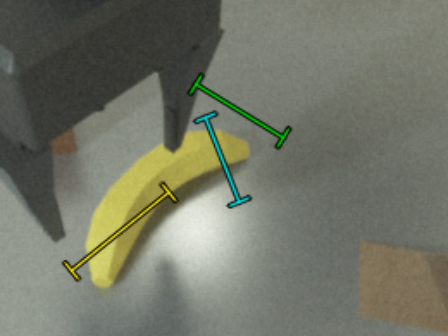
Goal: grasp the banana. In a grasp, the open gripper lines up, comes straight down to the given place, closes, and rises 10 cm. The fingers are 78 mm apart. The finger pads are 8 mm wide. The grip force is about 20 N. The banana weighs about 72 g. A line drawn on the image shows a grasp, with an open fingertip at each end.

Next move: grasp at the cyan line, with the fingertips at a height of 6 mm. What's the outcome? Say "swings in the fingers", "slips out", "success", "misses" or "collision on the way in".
success
